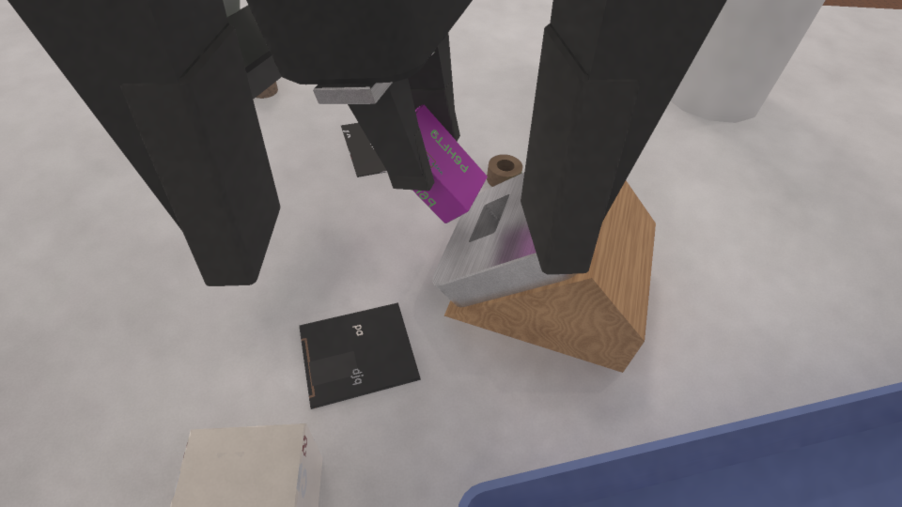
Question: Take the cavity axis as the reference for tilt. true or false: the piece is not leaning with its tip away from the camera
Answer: true
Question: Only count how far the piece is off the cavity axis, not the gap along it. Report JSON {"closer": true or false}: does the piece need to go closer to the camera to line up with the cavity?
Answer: {"closer": false}
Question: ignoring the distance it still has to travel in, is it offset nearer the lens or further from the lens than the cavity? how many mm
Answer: nearer the lens, 5 mm
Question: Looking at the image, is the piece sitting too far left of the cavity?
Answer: Yes
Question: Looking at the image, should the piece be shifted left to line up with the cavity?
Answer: No
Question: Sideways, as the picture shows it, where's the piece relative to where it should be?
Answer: Too far left
